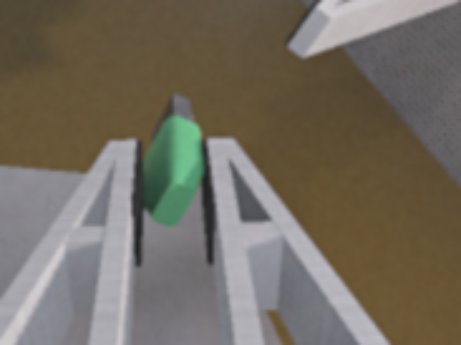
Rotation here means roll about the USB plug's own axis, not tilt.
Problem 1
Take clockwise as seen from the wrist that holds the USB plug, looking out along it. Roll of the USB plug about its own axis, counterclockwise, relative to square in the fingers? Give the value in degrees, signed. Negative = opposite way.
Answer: -28
